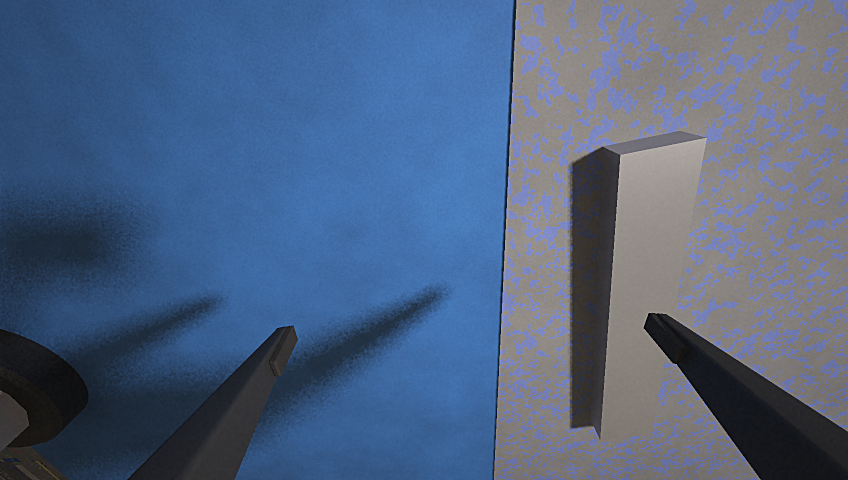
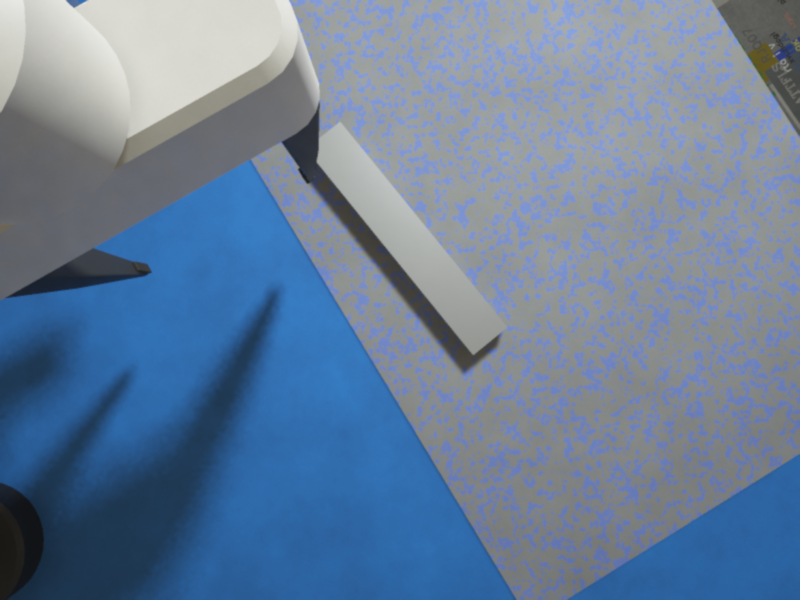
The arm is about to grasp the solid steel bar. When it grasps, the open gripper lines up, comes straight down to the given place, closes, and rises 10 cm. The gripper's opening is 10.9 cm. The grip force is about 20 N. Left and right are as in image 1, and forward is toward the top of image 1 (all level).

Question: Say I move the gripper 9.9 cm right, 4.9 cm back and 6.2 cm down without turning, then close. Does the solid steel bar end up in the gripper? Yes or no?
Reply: Yes

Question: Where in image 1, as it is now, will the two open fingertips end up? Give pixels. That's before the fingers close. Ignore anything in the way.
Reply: (530, 318) and (731, 311)

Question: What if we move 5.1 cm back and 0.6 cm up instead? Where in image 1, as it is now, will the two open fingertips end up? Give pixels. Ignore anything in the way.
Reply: (315, 444) and (610, 437)

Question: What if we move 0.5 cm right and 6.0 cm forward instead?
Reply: (268, 135) and (752, 110)
